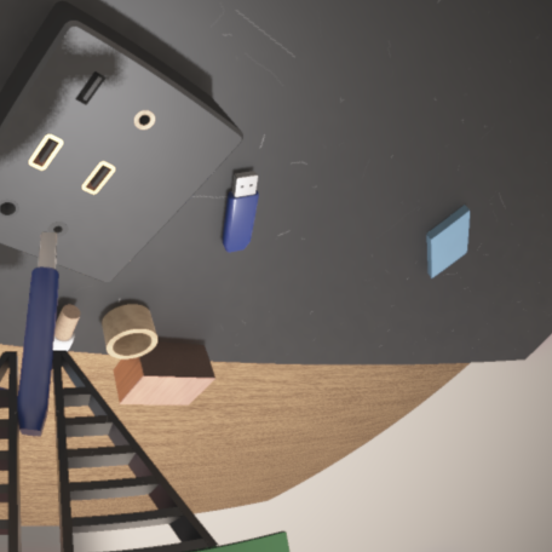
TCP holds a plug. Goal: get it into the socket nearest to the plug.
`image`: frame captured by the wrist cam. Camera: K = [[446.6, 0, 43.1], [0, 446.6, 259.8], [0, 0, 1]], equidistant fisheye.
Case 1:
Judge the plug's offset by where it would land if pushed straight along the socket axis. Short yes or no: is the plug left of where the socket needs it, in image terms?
Yes

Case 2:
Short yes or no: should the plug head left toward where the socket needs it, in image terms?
No

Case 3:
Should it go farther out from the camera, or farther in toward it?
Farther in toward the camera, 1.2 mm.

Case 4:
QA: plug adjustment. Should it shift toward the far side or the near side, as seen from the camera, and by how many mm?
Near side, 1.2 mm

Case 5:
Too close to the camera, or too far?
Too far.

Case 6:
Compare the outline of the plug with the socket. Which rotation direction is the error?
Counterclockwise

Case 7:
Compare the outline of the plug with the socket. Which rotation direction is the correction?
Clockwise

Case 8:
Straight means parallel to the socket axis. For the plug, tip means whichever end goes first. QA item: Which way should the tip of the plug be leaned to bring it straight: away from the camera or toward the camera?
The tip should be leaned 15° away from the camera.

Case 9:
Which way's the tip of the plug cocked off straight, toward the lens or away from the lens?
Toward

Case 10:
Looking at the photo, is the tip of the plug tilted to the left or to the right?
To the right.

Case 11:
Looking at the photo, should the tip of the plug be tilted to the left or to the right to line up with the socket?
To the left.

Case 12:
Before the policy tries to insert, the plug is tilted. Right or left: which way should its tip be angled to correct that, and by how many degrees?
Left, 11 degrees
